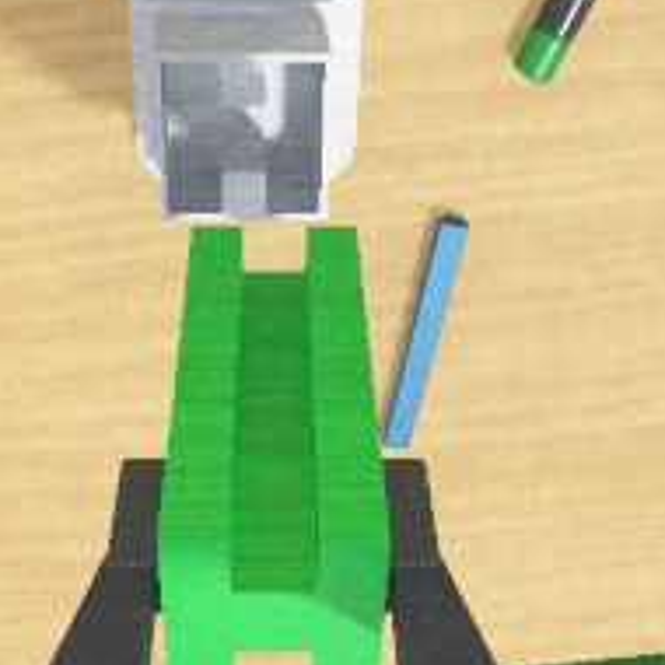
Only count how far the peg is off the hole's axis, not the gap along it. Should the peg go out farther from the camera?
No

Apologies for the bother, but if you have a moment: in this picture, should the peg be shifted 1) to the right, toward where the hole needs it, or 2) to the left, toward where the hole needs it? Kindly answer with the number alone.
2

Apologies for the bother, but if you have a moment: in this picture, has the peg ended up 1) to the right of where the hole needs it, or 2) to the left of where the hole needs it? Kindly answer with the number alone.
1

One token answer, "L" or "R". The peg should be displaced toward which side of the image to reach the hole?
L

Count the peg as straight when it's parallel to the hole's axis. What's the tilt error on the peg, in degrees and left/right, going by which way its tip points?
2.5° right

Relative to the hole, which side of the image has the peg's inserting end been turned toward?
Right

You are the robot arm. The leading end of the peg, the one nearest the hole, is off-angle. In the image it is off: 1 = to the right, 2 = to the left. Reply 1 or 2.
1
